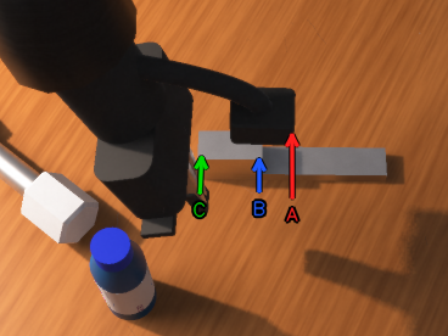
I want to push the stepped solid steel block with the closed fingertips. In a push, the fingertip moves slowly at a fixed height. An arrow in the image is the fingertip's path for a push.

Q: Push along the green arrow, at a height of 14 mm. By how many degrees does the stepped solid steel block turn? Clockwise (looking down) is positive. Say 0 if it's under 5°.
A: 14
